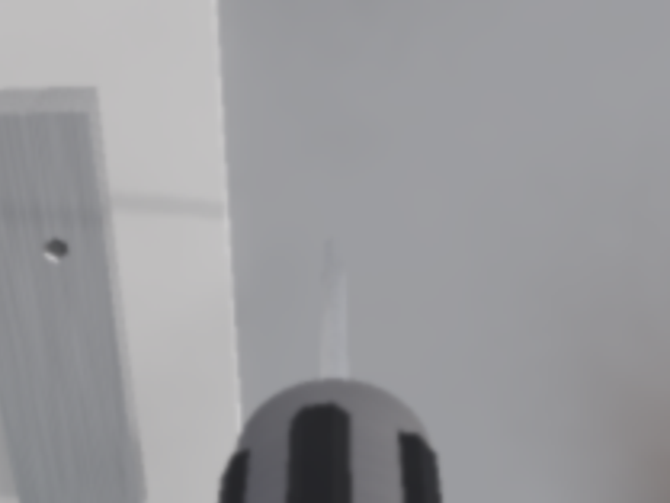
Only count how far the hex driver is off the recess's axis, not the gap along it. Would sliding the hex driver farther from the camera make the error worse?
No
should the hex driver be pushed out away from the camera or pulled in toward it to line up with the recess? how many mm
pushed out away from the camera, 9.7 mm
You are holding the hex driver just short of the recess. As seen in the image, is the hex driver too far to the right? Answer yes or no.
Yes
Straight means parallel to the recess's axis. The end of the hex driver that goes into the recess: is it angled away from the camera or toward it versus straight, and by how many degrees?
Away from the camera, 13°
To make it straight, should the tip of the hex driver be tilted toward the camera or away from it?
The tip should be tilted 13° toward the camera.
